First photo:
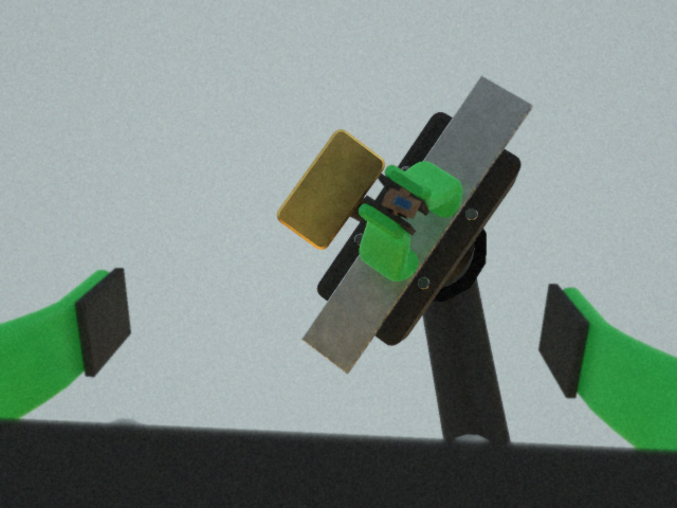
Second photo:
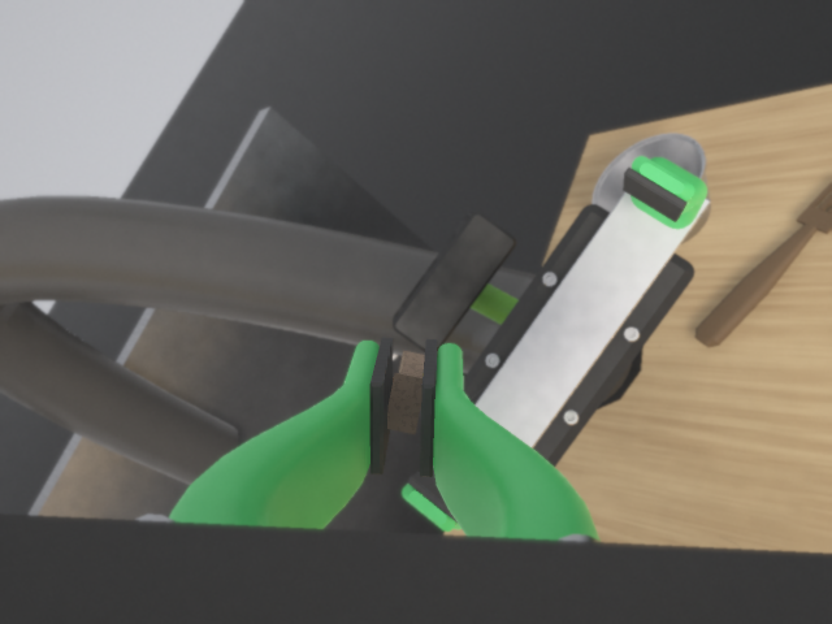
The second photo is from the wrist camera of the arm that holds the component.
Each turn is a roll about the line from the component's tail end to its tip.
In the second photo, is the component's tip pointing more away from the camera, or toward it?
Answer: Away
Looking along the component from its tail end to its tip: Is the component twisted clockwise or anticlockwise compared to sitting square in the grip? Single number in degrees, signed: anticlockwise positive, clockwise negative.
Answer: -10
